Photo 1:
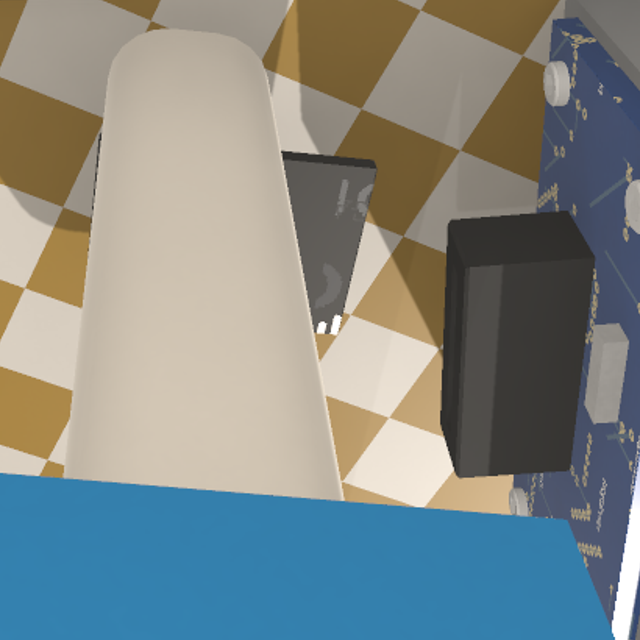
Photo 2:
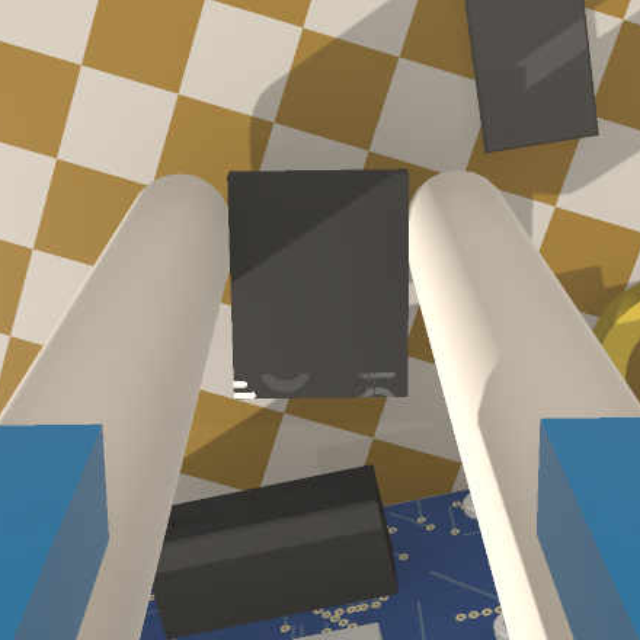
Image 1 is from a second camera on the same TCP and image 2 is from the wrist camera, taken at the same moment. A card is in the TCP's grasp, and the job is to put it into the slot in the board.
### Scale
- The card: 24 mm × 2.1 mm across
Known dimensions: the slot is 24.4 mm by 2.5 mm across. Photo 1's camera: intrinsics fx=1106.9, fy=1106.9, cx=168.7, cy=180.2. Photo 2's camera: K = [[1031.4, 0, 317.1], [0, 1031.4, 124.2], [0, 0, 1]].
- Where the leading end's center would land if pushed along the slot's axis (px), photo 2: (336, 460)
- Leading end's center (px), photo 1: (356, 250)
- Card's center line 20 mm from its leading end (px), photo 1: (191, 235)

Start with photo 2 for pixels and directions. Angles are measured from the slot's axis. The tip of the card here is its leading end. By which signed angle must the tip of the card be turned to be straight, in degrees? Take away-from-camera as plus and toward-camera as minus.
-2°

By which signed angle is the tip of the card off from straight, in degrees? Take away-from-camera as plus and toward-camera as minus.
+2°
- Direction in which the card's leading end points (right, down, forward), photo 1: [0.99, 0.10, 0.06]

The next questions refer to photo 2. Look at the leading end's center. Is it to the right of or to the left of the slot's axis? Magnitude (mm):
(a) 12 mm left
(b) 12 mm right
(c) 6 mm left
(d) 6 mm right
b

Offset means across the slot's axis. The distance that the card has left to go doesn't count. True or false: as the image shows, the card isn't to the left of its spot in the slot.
True

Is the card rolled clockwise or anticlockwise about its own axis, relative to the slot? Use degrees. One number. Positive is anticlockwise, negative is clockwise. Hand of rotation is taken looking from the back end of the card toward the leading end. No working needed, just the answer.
0
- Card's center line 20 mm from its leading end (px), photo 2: (319, 257)
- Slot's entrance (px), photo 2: (260, 504)
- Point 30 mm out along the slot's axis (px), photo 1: (200, 371)

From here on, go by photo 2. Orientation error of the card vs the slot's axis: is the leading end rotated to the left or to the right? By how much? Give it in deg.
12° left
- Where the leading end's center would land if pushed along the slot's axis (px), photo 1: (441, 244)
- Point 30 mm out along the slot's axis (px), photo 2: (206, 298)

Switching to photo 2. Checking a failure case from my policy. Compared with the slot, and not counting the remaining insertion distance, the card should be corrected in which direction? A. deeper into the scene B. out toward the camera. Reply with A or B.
B

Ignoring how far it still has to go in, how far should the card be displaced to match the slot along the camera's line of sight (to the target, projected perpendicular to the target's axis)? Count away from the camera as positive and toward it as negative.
-6 mm
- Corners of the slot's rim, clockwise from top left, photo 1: (452, 262), (457, 275), (450, 436), (446, 422)
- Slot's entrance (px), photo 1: (451, 352)
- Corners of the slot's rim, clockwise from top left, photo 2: (173, 517), (348, 481), (349, 491), (170, 528)
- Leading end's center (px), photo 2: (320, 395)

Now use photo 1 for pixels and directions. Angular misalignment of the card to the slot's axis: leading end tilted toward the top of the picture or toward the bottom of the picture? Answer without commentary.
Down

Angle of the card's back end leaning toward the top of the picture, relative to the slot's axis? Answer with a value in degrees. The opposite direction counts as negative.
9
